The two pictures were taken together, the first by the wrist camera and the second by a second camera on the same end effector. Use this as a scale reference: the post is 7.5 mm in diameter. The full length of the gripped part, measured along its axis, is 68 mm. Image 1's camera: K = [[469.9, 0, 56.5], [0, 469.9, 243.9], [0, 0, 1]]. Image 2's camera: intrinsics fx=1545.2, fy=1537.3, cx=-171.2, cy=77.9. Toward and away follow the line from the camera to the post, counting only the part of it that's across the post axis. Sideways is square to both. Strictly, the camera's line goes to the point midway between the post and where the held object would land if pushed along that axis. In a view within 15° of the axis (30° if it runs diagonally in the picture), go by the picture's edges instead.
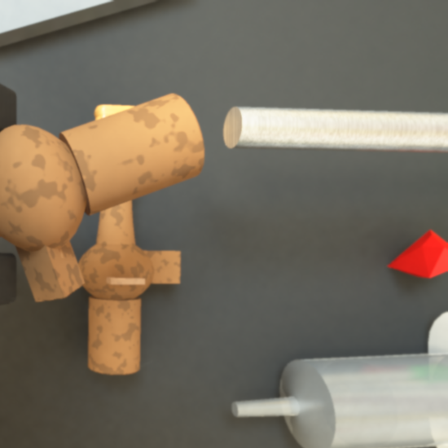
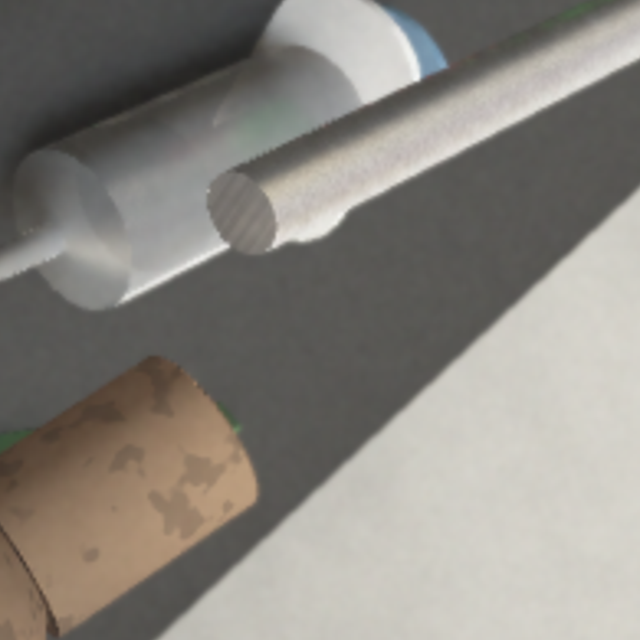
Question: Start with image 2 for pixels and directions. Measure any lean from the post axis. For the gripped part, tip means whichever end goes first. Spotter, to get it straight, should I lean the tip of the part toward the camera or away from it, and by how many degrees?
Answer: Away from the camera, 20°

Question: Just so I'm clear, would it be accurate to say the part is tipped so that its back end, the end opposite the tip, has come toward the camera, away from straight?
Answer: No

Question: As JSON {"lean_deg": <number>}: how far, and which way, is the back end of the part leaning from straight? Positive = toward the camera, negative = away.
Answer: {"lean_deg": -20}

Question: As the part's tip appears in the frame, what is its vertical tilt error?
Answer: Tip tilted up

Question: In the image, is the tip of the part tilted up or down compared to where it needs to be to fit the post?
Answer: up

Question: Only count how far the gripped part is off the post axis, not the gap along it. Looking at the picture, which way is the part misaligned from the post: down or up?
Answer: Down

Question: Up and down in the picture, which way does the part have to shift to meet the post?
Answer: Up
